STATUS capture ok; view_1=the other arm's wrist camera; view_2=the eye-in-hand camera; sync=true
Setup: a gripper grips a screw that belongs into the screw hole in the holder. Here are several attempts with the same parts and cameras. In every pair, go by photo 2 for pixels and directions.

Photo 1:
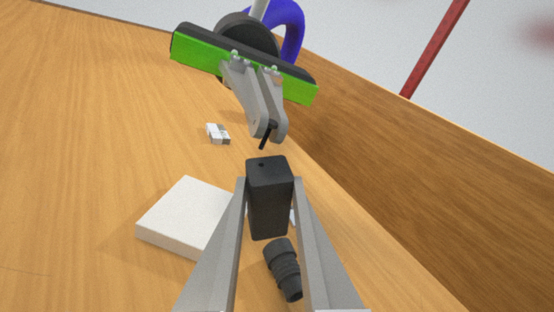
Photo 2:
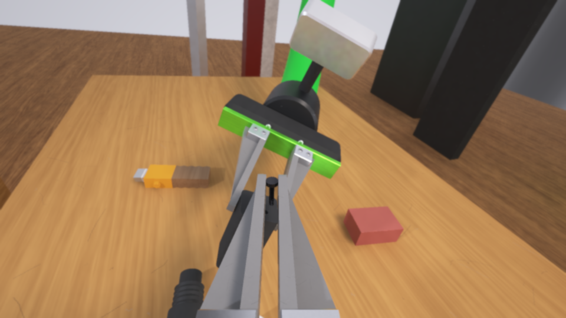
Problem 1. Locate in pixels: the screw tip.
(271, 204)
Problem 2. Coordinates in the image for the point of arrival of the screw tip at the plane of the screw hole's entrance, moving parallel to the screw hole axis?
(265, 215)
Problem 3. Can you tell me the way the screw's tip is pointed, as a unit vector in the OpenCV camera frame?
[-0.05, 0.85, 0.53]
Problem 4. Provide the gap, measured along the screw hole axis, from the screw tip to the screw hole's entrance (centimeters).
0.92

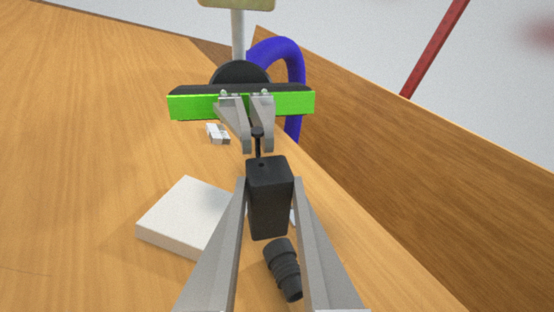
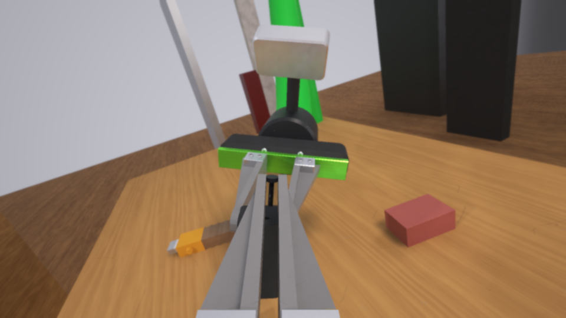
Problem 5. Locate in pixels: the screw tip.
(270, 205)
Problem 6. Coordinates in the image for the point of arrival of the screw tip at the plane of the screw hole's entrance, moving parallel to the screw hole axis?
(270, 217)
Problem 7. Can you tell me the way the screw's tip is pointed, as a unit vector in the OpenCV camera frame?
[-0.07, 0.96, 0.26]
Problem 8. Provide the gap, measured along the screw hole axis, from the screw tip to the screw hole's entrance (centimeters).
0.72

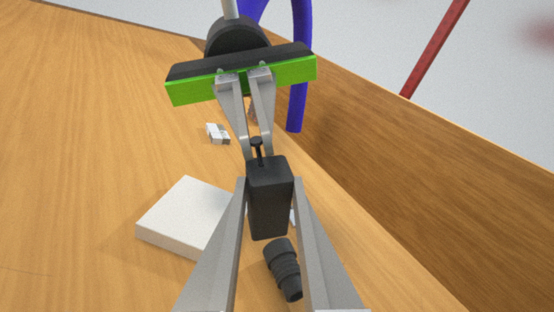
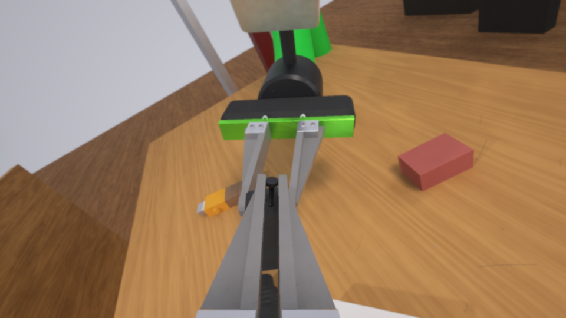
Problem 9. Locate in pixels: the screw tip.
(271, 204)
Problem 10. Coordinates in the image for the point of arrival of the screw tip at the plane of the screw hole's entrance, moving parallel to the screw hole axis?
(271, 204)
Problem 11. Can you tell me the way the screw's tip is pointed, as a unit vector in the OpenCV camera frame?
[-0.05, 0.85, 0.53]
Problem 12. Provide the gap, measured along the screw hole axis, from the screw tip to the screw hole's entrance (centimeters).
0.04
